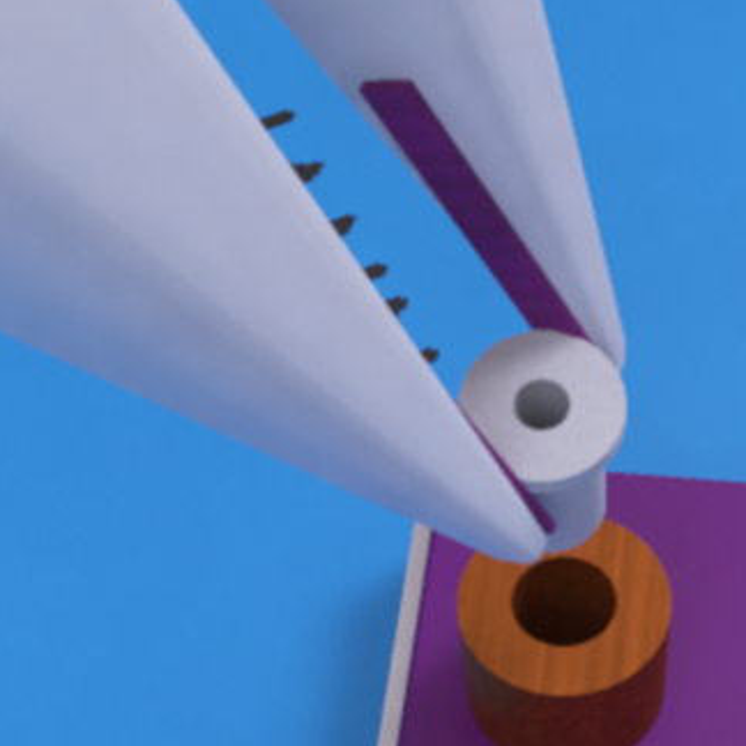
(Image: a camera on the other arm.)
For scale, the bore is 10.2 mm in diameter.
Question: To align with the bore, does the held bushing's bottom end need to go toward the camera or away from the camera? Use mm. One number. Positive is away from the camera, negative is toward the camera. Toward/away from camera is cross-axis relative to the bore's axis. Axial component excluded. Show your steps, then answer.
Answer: Bottom at [550, 501], bore at [564, 601]
Gap along the axis ≈ 17.7 mm
Pushed straight in, it lands at [553, 608]
Its miss has a component of 7.1 px toward the camera
Scale that way ≈ 8.92 px/mm
Offset = 7.1 / 8.92 = 0.8 mm
Answer: 0.8

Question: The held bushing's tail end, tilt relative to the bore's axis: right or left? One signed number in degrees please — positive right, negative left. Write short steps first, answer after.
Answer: Bottom at [550, 501]
10 mm back along its center line: [545, 448]
If it were straight, that would be at [548, 430]
The difference has a component of 2.9 px left
At about 12.28 px/mm, that's 2.9 / 12.28 = 0.2 mm
Its tail end leans asin(0.2 / 10) = 1° that way, so its bottom points right
Answer: -1

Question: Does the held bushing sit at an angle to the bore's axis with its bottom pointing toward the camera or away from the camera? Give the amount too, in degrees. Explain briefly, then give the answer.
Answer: Bottom at [550, 501]
10 mm back along its center line: [545, 448]
If it were straight, that would be at [548, 430]
The difference has a component of 16.7 px toward the camera
At about 9.94 px/mm, that's 16.7 / 9.94 = 1.7 mm
Its tail end leans asin(1.7 / 10) = 10° that way, so its bottom points away from the camera
Answer: away, 10°

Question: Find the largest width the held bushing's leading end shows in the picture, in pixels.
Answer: 111 px

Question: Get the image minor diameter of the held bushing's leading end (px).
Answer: 101 px

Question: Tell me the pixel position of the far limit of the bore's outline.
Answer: [562, 556]

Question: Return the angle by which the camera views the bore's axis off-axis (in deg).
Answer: 32°

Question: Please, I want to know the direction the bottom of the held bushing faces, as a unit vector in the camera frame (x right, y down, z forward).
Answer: [0.01, 0.31, 0.95]

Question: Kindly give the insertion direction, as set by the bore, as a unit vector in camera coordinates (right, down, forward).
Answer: [-0.01, 0.46, 0.89]

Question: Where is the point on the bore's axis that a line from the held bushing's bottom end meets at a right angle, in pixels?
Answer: [561, 493]
